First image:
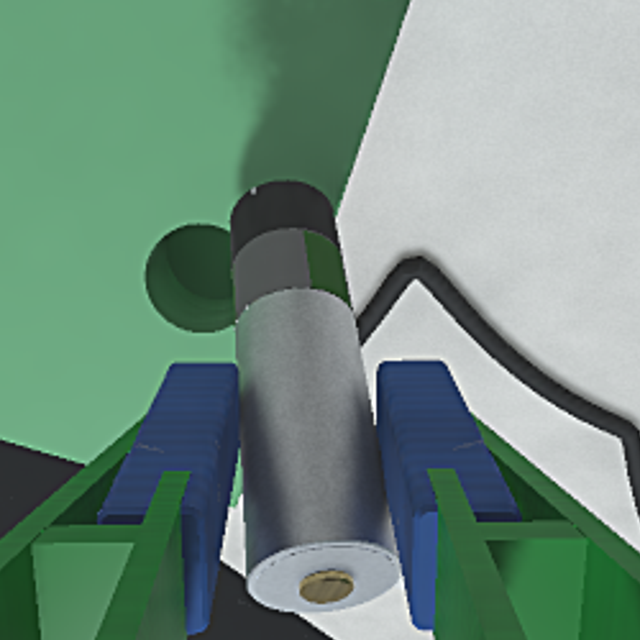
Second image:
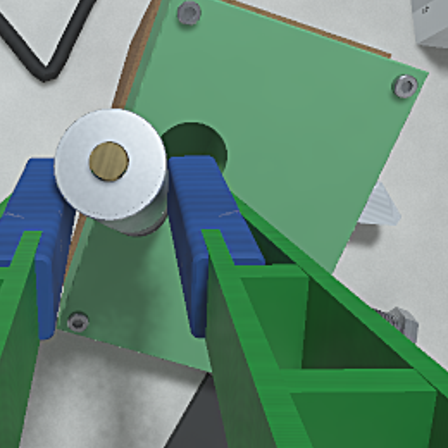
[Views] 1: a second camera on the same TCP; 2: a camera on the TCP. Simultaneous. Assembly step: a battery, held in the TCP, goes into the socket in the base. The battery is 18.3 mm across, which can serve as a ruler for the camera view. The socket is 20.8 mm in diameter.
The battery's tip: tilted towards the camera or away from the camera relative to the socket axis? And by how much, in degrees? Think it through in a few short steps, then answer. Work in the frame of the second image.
Tip at (136, 203)
50 mm back along its center line: (118, 176)
If it were straight, that would be at (145, 317)
The difference has a component of 125.0 px towards the camera
At about 4.87 px/mm, that's 125.0 / 4.87 = 25.7 mm
Its back end leans asin(25.7 / 50) = 31° that way, so its tip points away from the camera
=> away, 31°
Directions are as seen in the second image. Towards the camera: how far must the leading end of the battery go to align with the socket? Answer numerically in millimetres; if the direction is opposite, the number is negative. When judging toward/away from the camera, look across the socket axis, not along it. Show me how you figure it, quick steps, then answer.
The second image: tip at (136, 203), socket at (190, 157)
The first image: tip at (282, 220), socket at (201, 279)
Let g be the gap along the axis, d the offset away from the second image's camera, and s the offset to the right in the second image
s ≈ -17.2 mm
In the second image it looks 6.7 mm out along the axis: 0.36 g + 0.92 d + 0.15 s = 6.7
In the first image it looks -15.6 mm out along the axis: 0.27 g - 0.73 d + 0.63 s = -15.6
Solving: g = 4.7 mm, d = 8.3 mm
=> +8.3
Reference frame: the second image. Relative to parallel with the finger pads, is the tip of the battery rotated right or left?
right
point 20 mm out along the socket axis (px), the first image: (185, 309)
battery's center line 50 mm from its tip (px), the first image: (312, 469)
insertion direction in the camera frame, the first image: [0.00, -0.24, 0.97]
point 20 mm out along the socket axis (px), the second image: (200, 185)
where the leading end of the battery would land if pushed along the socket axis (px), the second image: (136, 196)
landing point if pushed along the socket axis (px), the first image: (282, 216)
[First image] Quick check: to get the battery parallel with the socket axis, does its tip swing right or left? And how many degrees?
right, 6°
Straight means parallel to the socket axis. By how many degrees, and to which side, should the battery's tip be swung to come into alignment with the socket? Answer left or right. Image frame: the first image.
6 degrees, right
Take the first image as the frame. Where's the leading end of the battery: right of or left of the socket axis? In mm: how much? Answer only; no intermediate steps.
right, 15.0 mm
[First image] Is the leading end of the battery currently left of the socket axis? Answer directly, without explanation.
no
